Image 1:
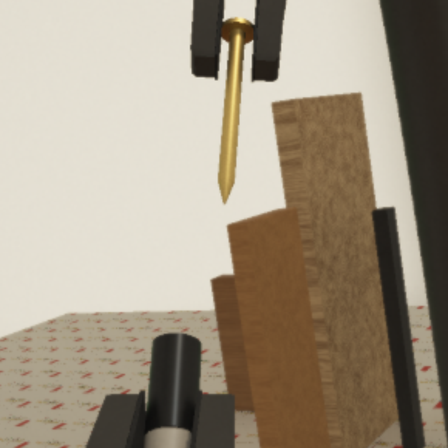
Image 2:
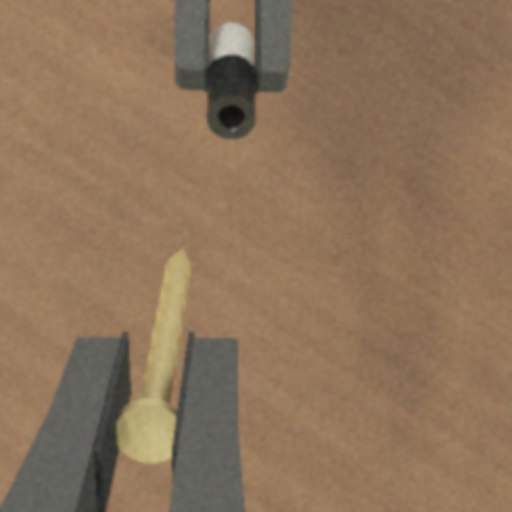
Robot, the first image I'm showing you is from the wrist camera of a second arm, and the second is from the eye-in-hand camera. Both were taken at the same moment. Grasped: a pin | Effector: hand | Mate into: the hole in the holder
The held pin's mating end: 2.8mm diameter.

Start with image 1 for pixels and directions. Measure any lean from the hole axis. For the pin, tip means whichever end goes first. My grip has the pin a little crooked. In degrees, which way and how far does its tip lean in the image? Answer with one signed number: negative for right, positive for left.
2°

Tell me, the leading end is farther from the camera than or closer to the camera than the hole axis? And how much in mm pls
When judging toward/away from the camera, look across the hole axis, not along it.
2.8 mm farther

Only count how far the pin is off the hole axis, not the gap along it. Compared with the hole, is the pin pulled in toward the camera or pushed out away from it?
Pushed out

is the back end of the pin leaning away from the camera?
no

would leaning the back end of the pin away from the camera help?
yes

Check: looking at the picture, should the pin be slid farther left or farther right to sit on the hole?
Farther left
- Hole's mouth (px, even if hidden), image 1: (177, 345)
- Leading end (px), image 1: (224, 203)
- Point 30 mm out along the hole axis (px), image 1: (188, 173)
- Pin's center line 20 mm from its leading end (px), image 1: (232, 100)
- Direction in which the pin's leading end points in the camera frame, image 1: [-0.05, 0.88, -0.48]
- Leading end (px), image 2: (181, 250)
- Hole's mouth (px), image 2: (231, 117)
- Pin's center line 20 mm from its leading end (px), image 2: (165, 341)
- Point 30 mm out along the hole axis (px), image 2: (231, 244)
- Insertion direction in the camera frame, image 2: [-0.02, -0.49, 0.87]
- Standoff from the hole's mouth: 26.6 mm
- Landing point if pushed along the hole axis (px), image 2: (188, 137)
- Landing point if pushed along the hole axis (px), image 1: (219, 356)
